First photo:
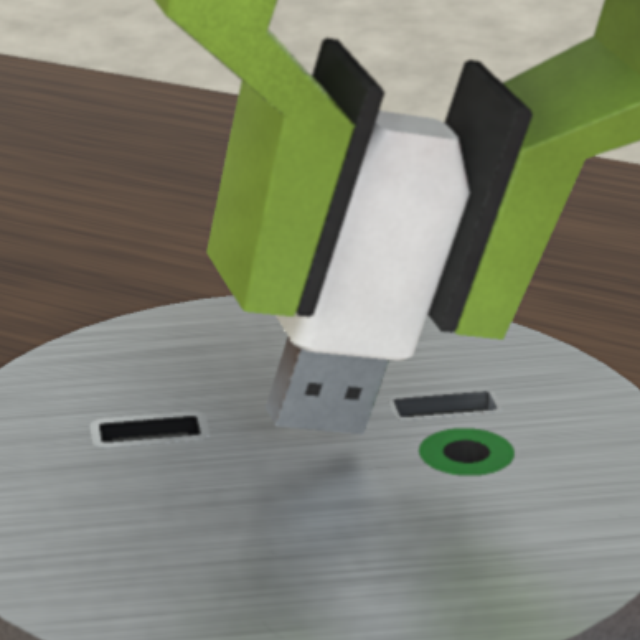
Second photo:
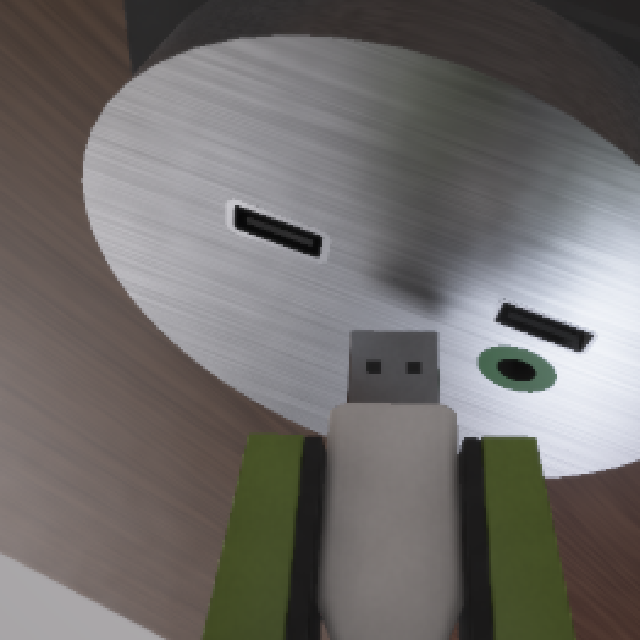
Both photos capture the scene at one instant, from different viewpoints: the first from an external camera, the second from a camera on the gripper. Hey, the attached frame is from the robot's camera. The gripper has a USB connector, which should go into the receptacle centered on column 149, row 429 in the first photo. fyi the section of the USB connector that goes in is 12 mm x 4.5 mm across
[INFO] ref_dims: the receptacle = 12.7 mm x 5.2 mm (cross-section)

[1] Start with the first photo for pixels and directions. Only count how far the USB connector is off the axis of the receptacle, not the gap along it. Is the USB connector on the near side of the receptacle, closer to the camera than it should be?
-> Yes

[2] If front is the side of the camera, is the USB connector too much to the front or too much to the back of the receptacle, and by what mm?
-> Too much to the front, 6.3 mm.

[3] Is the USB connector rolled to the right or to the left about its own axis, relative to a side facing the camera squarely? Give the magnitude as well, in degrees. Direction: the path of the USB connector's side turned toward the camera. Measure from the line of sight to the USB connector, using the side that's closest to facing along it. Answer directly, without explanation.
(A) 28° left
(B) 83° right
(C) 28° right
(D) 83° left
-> C

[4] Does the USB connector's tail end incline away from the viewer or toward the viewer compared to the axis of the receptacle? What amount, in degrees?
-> Away, 2°

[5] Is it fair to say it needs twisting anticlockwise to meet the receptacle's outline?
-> No
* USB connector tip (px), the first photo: (314, 422)
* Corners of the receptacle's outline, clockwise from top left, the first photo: (98, 423), (196, 415), (201, 435), (101, 443)
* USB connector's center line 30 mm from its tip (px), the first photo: (386, 202)
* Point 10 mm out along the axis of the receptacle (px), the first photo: (146, 360)
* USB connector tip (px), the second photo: (394, 337)
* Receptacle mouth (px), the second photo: (277, 231)
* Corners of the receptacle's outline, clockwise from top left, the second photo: (234, 203), (323, 236), (319, 259), (233, 227)
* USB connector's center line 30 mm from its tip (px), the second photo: (390, 568)
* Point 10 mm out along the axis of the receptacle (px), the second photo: (246, 288)
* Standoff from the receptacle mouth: 4.1 mm
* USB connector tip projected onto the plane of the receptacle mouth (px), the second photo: (402, 315)
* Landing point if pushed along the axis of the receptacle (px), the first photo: (314, 450)

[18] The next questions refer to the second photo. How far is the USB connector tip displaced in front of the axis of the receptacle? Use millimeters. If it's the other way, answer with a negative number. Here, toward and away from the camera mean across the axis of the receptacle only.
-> -6.2

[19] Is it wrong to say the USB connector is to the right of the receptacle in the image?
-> No

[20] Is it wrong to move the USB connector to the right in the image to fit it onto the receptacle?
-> Yes
